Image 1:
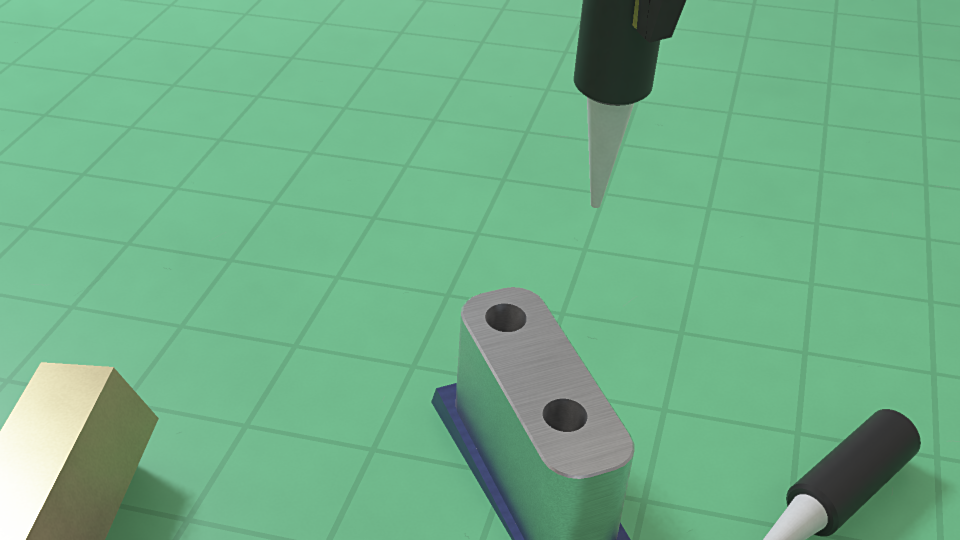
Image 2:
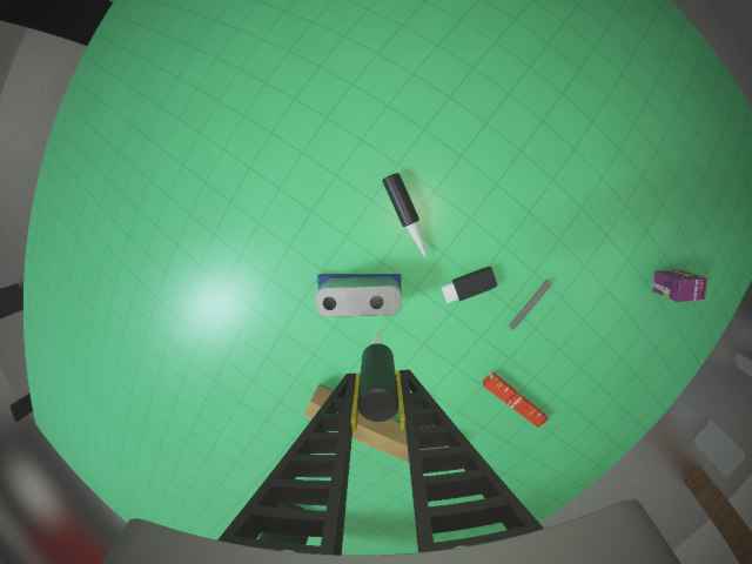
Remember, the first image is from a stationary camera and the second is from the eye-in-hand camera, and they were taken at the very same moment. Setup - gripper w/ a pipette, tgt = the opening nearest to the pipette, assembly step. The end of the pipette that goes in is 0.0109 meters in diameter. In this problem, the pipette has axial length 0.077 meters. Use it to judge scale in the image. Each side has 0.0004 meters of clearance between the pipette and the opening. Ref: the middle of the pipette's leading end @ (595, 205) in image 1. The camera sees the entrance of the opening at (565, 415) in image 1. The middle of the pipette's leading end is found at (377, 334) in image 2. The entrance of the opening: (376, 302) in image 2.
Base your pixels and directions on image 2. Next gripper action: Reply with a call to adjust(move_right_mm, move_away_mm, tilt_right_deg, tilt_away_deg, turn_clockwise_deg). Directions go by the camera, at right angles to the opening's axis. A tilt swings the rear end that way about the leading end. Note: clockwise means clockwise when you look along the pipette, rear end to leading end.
adjust(-0.1, 0.1, 0, 0, 0)
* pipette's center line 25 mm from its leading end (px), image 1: (608, 111)
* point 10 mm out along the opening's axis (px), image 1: (568, 388)
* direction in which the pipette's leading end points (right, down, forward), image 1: [-0.05, 0.75, 0.66]
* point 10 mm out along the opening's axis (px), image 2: (376, 306)
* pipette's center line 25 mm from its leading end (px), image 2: (377, 351)
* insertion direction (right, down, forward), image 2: [-0.01, -0.24, 0.97]
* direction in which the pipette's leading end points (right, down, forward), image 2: [-0.01, -0.24, 0.97]
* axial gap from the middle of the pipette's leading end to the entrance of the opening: 69.0 mm
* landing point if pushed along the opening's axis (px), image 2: (376, 302)
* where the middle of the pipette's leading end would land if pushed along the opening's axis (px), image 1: (565, 415)
